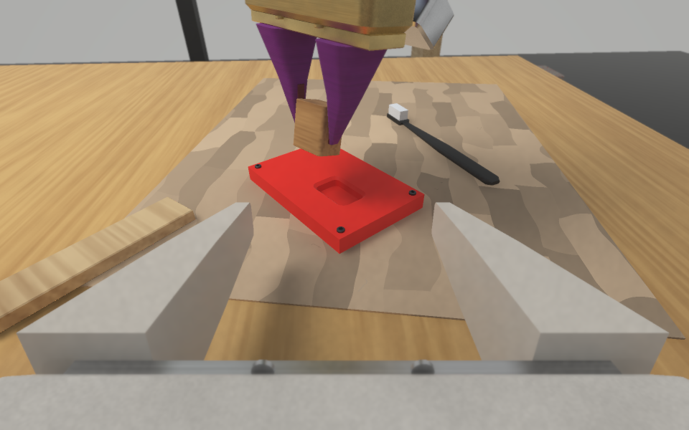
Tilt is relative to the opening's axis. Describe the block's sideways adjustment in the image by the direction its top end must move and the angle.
Left, 8°
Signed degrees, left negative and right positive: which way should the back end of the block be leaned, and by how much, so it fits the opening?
-8°
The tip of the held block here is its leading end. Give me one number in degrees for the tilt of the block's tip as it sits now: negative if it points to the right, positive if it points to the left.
+8°
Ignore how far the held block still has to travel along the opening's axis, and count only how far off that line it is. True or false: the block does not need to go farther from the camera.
False
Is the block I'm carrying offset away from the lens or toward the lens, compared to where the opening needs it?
It's offset toward the lens.
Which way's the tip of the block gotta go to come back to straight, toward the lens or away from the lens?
Away
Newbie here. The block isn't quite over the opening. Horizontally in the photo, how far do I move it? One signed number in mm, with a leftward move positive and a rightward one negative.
-14 mm
